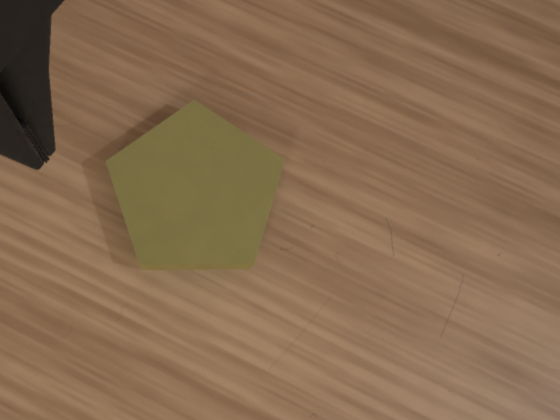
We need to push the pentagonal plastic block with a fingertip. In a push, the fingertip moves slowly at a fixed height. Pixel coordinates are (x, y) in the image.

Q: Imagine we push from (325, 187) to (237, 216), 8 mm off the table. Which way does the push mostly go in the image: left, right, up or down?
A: left

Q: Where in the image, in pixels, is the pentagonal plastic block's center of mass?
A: (195, 192)

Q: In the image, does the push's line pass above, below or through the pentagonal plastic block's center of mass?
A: Below it

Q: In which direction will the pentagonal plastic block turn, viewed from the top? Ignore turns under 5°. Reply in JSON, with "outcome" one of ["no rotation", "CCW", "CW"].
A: {"outcome": "CW"}
